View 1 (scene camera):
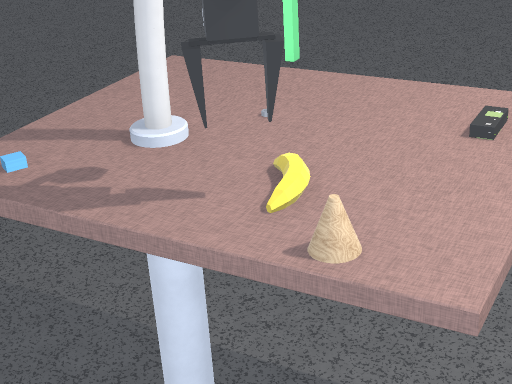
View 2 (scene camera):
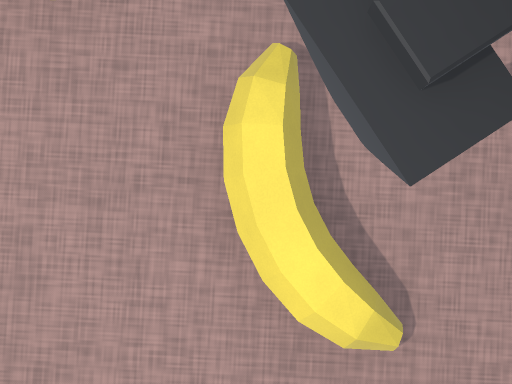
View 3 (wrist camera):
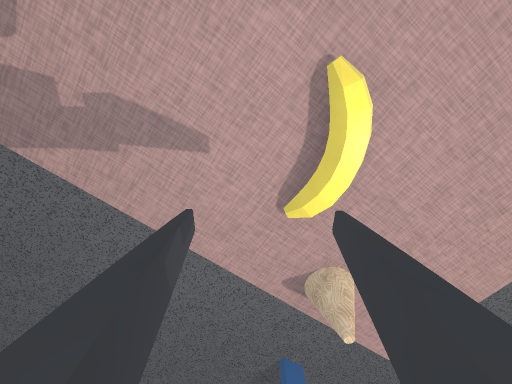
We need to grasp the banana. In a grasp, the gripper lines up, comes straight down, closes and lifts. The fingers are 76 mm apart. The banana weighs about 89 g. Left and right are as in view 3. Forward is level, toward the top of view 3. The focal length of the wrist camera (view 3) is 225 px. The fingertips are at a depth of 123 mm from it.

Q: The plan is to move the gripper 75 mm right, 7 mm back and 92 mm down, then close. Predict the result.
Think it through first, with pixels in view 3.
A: Open fingertips: (300, 176) and (381, 176)
Their height above the table: 10 mm
Way in: clear.
The fingers overlap it by 21 mm from their tips.
Width at the pads: 40 mm
Once gripped, the pads press on it about 10° from head-on.
Weight: about 89 g
Center of mass: (335, 155), 21 mm horizontally from the middle of where it's gripped
The pads can hold that.
Answer: It's held firmly, and lifts cleanly.
